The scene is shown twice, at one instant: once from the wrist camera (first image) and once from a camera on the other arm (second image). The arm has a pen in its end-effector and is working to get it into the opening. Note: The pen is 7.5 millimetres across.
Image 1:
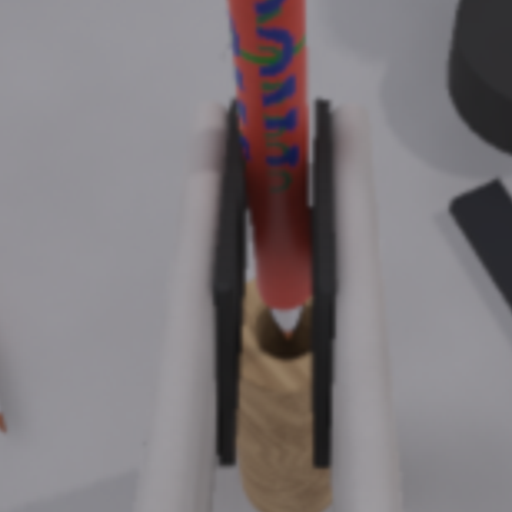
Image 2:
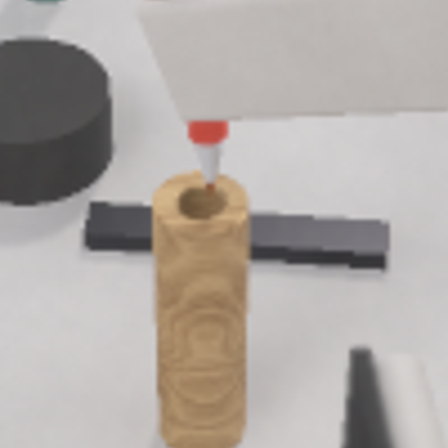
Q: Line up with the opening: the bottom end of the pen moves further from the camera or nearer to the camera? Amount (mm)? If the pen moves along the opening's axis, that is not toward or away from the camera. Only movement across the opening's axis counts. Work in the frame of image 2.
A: Further, 1.1 mm
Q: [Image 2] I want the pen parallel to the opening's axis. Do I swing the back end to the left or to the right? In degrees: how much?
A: Right, 2°
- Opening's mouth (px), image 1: [287, 327]
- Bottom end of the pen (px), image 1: [288, 334]
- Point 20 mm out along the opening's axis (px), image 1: [285, 264]
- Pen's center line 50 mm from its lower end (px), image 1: [275, 134]
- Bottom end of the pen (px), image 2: [211, 194]
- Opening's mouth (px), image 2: [200, 201]
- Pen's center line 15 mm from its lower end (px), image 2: [207, 132]
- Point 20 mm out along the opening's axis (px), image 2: [200, 119]
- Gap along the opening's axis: 2.8 mm
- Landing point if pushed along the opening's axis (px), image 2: [211, 204]
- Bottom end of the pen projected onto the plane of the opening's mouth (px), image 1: [288, 342]
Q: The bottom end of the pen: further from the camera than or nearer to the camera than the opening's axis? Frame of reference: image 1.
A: Nearer
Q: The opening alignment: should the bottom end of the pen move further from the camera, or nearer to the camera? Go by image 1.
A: Further
